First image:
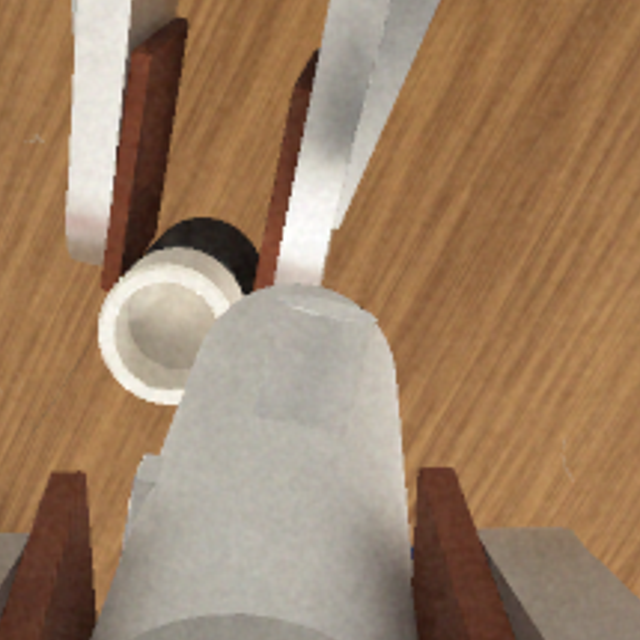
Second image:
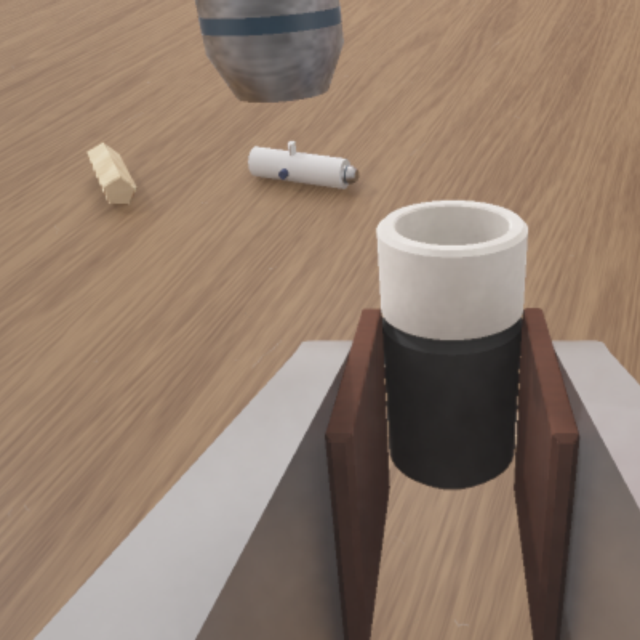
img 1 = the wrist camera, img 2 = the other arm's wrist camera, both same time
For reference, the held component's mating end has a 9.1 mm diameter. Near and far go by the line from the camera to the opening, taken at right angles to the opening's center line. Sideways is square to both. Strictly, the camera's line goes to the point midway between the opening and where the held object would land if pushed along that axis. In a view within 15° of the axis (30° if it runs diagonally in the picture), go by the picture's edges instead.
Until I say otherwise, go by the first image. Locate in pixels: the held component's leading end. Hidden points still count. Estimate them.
(297, 361)
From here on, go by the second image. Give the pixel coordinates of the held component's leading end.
(283, 93)
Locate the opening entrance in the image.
(452, 223)
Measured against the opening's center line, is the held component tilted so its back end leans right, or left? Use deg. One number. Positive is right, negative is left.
-2.5
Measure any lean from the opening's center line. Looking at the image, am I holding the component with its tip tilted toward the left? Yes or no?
No
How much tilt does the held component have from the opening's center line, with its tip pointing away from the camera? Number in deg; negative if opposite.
-0.5
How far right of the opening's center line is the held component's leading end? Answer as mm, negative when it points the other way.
-12
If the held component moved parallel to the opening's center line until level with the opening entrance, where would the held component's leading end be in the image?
(300, 240)
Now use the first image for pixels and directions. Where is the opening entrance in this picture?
(166, 337)
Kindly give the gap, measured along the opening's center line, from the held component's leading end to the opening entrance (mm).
11 mm
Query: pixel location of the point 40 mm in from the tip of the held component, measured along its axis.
(266, 582)
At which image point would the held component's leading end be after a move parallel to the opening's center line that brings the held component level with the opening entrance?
(307, 327)
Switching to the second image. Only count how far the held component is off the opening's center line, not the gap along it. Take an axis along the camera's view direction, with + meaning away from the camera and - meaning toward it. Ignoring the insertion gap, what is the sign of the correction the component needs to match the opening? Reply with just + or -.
+
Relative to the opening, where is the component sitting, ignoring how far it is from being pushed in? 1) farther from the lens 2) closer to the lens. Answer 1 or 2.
2
